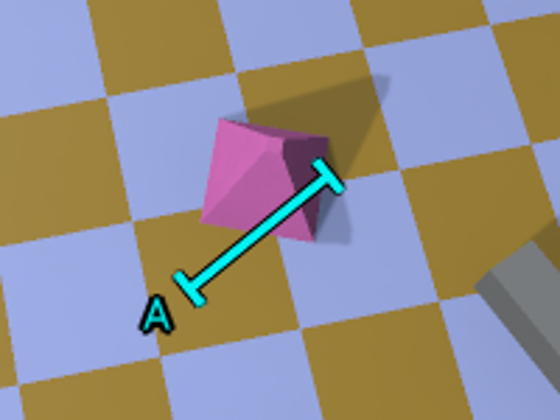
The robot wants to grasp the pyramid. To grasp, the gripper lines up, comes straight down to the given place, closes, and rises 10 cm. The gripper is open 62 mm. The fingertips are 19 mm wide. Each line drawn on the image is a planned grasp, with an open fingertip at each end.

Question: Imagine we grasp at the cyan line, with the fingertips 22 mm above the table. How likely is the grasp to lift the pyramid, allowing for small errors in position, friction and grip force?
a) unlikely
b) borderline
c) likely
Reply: a
